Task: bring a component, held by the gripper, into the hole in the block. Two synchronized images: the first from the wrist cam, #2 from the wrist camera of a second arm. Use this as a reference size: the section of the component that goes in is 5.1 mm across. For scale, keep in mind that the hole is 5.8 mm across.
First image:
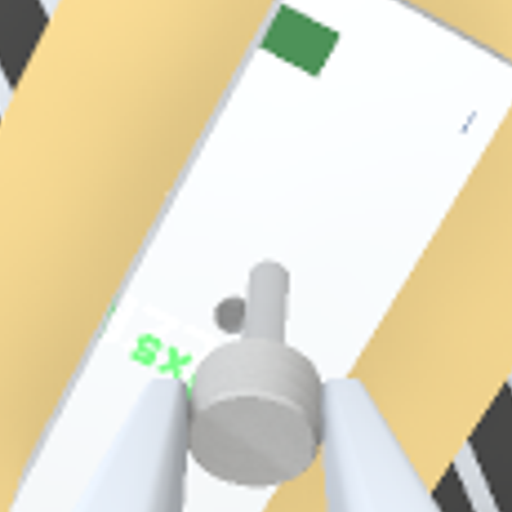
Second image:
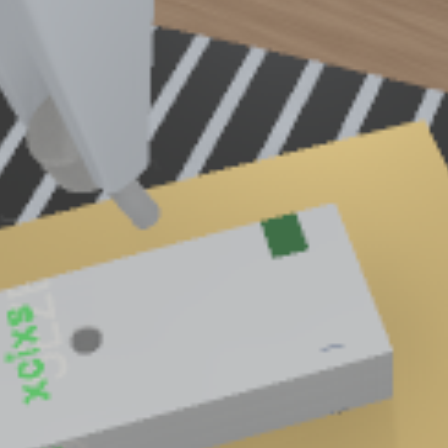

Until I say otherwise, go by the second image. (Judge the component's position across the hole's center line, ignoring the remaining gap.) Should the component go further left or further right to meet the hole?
left
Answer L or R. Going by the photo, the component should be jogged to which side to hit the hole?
L
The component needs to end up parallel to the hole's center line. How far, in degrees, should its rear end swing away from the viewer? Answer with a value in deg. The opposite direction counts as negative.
+4
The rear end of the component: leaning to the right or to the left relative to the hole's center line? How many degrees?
17° left
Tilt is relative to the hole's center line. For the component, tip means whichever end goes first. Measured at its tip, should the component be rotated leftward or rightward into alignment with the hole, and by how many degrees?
Leftward, 17°
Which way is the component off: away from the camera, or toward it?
away
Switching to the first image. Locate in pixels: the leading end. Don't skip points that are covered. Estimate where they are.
[269, 275]
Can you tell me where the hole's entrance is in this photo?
[234, 316]
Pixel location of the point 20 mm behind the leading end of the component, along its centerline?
[258, 380]
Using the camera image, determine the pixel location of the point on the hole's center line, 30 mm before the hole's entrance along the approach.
[231, 404]
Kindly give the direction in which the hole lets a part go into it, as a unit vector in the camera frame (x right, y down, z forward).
[-0.01, -0.34, 0.94]
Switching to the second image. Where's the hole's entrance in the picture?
[85, 339]
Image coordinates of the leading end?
[147, 216]
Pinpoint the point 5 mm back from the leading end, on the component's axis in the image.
[135, 202]
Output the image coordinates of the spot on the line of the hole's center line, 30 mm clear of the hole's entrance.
[52, 236]
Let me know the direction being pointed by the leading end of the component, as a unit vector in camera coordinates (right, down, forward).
[0.34, 0.37, 0.87]
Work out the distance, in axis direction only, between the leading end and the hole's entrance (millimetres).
24.9
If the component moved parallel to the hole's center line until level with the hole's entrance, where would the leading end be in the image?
[167, 302]
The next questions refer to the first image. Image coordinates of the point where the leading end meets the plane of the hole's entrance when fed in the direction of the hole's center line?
[267, 216]
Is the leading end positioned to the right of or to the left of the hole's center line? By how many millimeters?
4.8 mm right
